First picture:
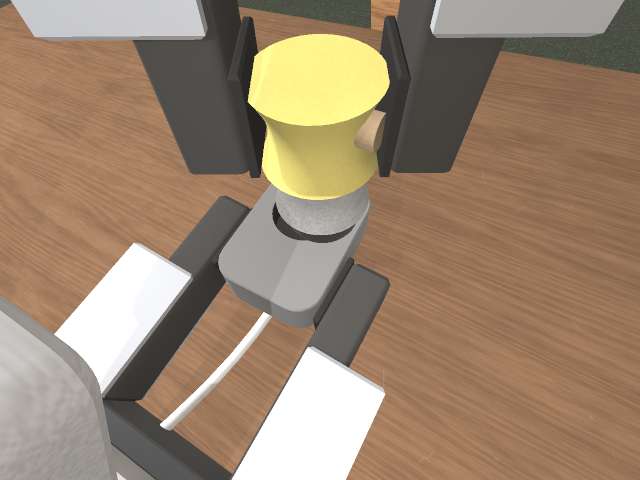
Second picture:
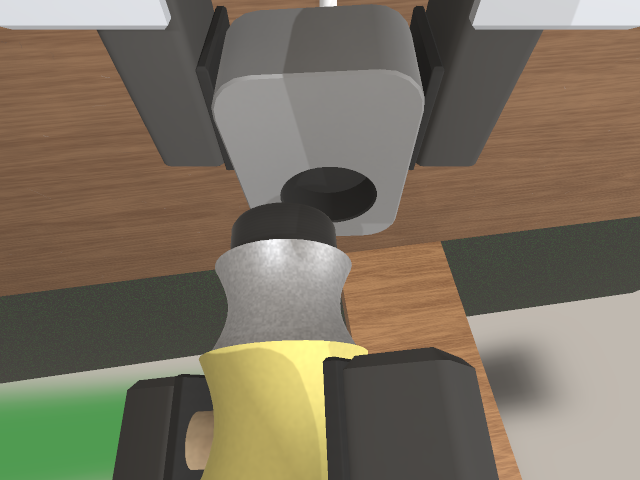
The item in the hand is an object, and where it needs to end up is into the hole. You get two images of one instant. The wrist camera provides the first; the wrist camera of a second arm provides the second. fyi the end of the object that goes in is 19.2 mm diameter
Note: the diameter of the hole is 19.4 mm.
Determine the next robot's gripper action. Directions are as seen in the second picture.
Tilt the object's rear end 3° left, pivoting on its leading end. Shift the object 8.7 mm right and 3.3 mm farther from the camera. Then guide it straight in.
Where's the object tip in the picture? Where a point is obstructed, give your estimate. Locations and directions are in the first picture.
(323, 214)
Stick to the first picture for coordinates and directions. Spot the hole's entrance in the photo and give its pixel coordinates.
(304, 212)
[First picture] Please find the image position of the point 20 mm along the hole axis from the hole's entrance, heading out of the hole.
(302, 169)
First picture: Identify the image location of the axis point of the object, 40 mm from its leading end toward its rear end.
(315, 85)
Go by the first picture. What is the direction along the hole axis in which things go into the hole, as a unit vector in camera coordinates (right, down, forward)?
[0.00, 0.50, 0.87]
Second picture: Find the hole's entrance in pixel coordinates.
(328, 198)
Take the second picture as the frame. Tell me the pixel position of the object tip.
(284, 229)
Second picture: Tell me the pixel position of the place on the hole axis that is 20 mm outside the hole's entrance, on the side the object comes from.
(330, 288)
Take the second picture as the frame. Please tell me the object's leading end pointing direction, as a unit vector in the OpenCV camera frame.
[-0.06, -0.88, 0.47]
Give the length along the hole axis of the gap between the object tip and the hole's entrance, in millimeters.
9.6 mm
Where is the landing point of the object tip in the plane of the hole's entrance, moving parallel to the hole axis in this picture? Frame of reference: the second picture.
(286, 187)
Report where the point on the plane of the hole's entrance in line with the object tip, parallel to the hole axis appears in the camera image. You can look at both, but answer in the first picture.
(322, 232)
